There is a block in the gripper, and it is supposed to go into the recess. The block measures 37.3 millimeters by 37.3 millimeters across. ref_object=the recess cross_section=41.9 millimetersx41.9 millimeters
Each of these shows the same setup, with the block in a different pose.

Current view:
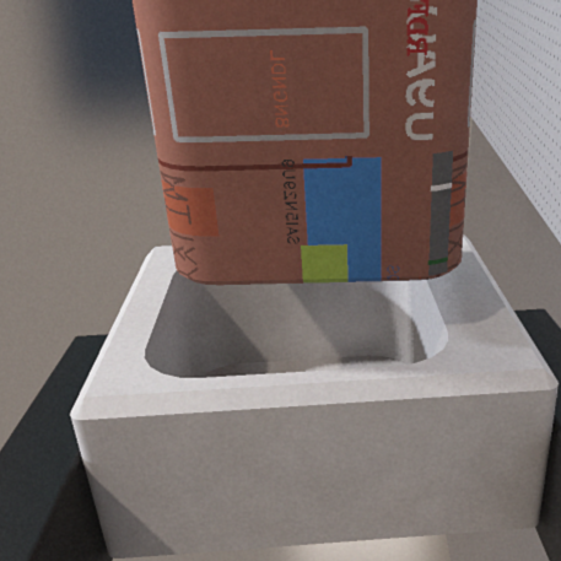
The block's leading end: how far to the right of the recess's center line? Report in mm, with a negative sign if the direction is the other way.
4
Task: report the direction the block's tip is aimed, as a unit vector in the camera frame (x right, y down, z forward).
[0.03, 0.87, 0.49]

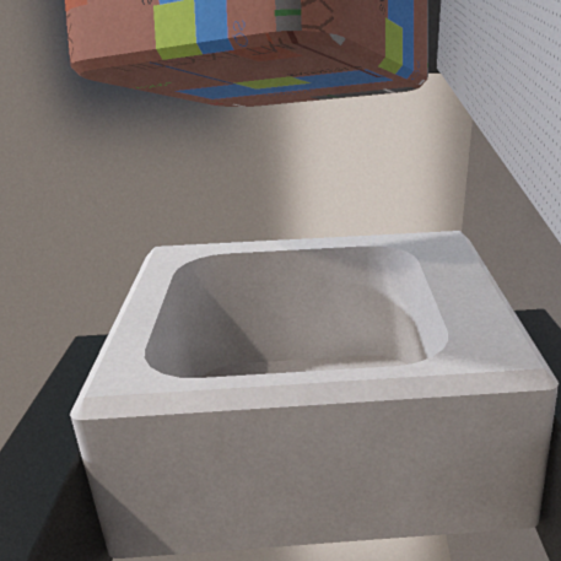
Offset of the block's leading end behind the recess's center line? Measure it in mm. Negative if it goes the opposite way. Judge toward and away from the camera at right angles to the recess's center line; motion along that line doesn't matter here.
2
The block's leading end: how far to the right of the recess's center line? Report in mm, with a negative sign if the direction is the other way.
-3
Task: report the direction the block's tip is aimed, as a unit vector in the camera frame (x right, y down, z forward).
[0.02, 0.98, 0.18]

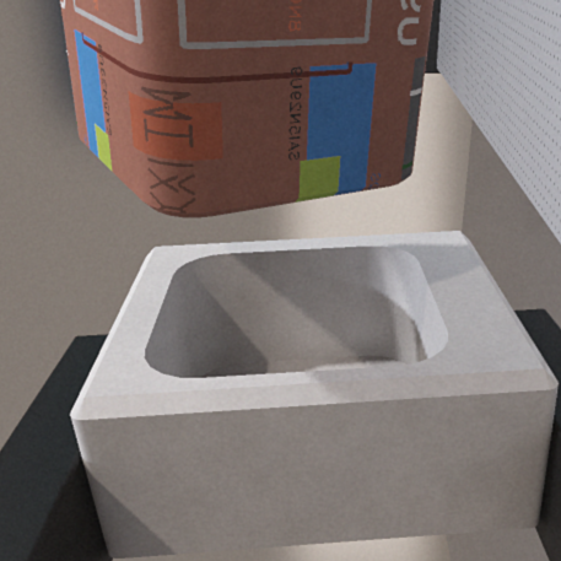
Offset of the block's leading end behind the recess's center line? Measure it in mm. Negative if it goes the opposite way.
1
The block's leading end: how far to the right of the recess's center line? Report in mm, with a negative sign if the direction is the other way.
-6
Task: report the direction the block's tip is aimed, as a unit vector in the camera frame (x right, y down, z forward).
[-0.07, 0.85, 0.52]

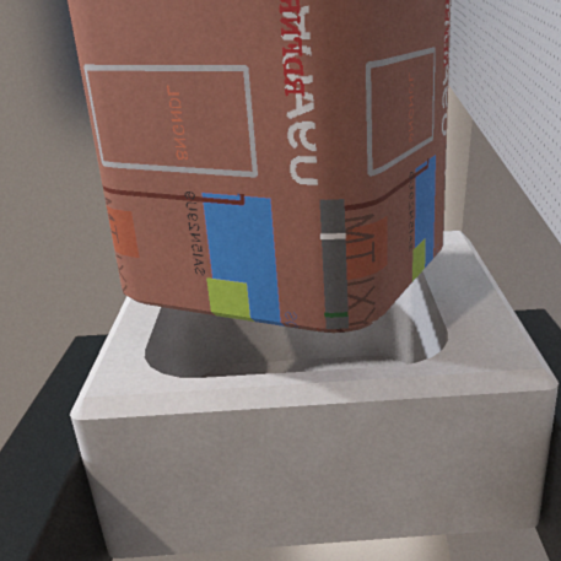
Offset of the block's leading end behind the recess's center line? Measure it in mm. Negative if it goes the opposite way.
-4
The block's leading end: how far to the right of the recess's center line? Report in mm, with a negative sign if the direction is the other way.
0
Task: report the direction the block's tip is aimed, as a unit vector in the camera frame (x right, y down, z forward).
[0.03, 0.90, 0.43]

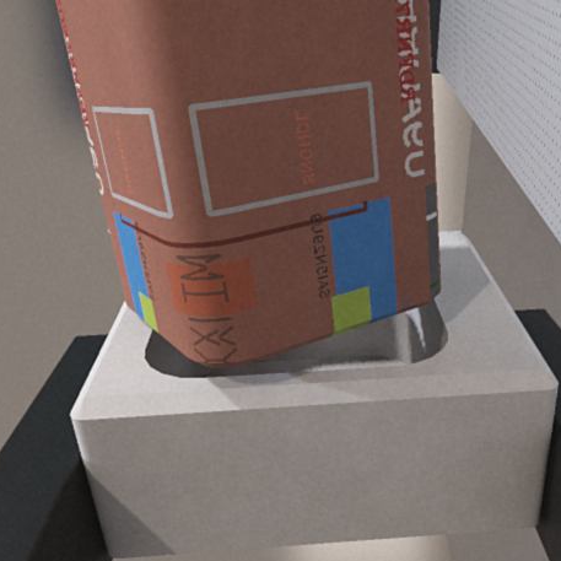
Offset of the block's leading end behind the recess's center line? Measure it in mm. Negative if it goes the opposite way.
-5
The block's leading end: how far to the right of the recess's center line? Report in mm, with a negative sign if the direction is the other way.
-3
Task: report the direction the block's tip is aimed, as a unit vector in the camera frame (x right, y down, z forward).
[0.09, 0.92, 0.38]

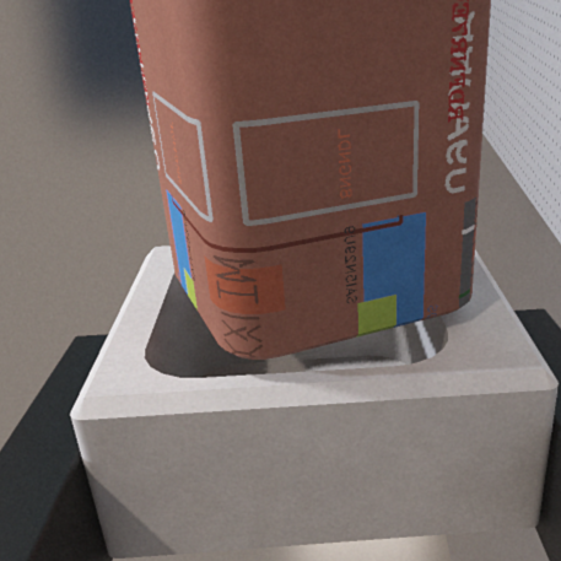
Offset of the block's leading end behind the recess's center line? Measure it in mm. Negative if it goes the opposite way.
0
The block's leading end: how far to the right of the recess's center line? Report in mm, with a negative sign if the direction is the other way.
3
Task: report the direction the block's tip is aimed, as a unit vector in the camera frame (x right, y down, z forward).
[0.03, 0.88, 0.48]

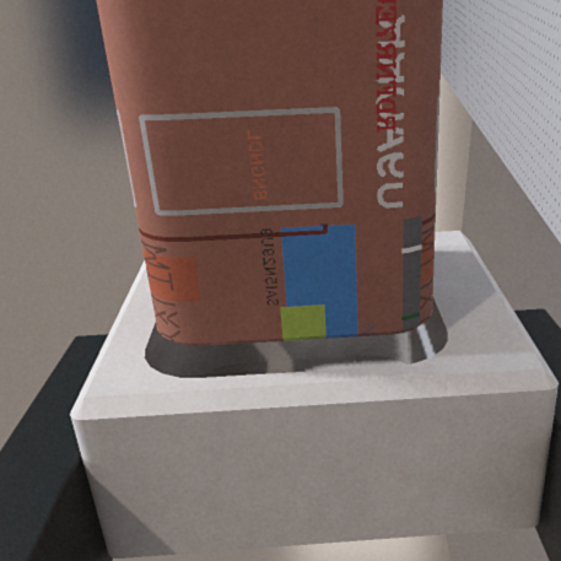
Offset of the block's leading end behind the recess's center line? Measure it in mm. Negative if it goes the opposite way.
0
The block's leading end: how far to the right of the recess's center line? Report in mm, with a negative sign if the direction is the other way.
0
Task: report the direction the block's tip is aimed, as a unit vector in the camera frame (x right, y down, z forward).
[0.03, 0.88, 0.48]

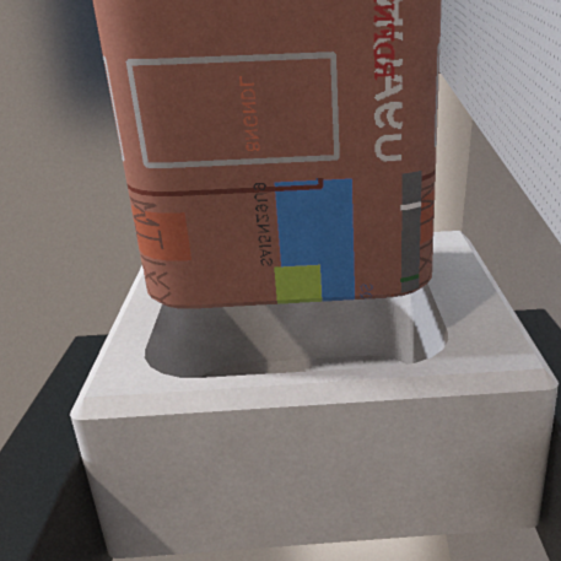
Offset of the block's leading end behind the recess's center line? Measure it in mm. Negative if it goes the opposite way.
-1
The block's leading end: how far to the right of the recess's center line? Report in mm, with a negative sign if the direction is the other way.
0
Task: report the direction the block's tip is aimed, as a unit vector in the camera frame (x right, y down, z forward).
[0.03, 0.88, 0.48]
